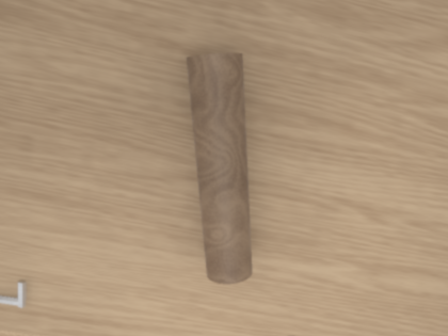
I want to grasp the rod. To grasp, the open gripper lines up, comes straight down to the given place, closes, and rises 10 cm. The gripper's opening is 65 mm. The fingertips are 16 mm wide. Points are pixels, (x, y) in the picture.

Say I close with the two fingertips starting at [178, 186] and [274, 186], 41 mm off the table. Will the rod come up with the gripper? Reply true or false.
false
